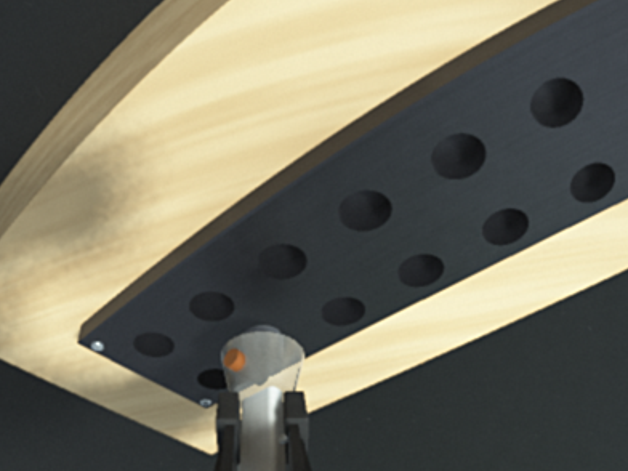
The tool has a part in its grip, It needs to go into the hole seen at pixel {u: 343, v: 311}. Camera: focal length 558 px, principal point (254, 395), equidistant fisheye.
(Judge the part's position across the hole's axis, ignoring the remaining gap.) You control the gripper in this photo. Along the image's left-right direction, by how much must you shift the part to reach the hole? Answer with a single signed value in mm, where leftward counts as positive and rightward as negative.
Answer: -26 mm

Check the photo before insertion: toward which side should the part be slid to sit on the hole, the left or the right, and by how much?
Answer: The right, 26 mm
